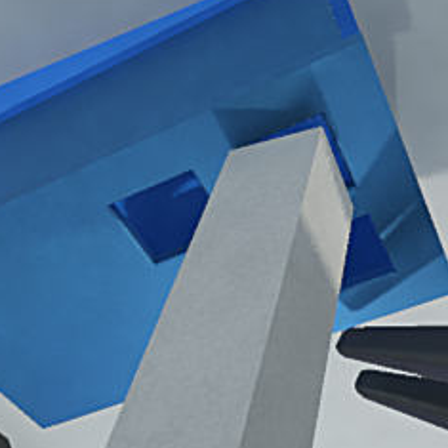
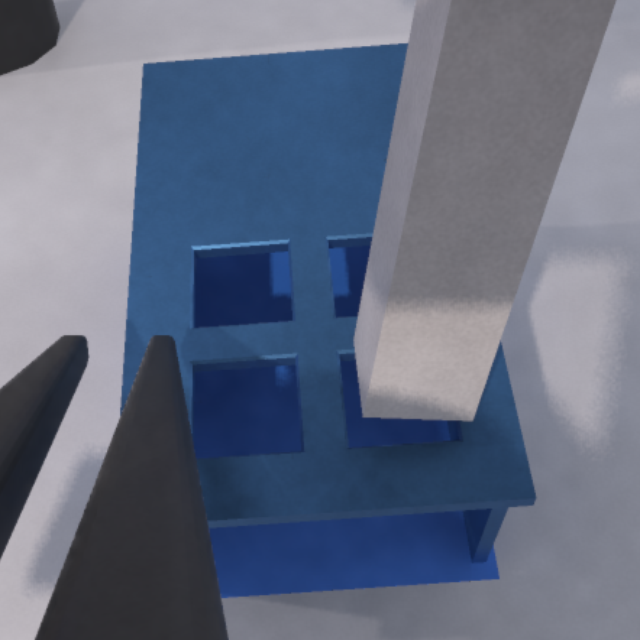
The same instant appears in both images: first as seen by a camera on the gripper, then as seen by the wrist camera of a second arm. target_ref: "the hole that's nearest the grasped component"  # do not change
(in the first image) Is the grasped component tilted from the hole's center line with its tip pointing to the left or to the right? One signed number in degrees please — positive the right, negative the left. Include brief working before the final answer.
Tip at (292, 177)
50 mm back along its center line: (236, 370)
If it were straight, that would be at (332, 385)
The difference has a component of 90.2 px to the left
At about 6.95 px/mm, that's 90.2 / 6.95 = 13.0 mm
Its rear end leans asin(13.0 / 50) = 15° that way, so its tip points to the right
Answer: +15
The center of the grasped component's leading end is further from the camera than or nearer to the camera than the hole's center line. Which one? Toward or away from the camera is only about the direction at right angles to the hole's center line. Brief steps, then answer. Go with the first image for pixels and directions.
The first image: tip at (292, 177), hole at (293, 171)
The second image: tip at (409, 382), hole at (397, 394)
Let g be the gap along the axis, d the offset away from the first image's camera, and s the offset to the right in the first image
s ≈ -0.4 mm
In the first image it looks 1.0 mm out along the axis: 0.6 g + 0.8 d = 1.0
In the second image it looks 2.0 mm across the axis (right is positive): -1.0 d - 0.02 s = 2.0
Solving: g = 4.3 mm, d = -2.0 mm
Answer: Nearer
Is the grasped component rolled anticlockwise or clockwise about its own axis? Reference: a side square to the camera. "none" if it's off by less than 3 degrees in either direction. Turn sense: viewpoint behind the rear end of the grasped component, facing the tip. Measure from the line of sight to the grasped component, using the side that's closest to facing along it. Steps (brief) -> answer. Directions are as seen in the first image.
Across its tip, its midline runs from (252, 186) to (334, 167)
Square to the camera, that would run from (249, 165) to (335, 188)
So it's rolled about 34° anticlockwise
Answer: Anticlockwise
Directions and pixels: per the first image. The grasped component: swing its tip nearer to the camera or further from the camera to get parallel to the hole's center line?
Nearer
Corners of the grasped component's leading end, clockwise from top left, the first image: (235, 151), (320, 128), (348, 202), (267, 219)
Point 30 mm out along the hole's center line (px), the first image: (313, 276)
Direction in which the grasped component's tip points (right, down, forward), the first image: [0.26, -0.64, 0.72]
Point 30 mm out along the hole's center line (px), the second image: (407, 297)
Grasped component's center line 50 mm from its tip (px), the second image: (474, 131)
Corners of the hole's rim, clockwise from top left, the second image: (339, 352), (442, 345), (459, 438), (348, 446)
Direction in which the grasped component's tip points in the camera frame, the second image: [-0.08, 0.74, 0.67]
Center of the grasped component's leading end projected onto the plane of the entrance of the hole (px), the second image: (408, 393)
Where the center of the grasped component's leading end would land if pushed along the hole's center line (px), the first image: (289, 164)
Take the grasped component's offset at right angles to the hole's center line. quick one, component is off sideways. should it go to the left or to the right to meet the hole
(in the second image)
to the left
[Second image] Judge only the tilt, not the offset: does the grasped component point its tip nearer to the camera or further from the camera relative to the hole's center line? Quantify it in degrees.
Nearer, 15 degrees
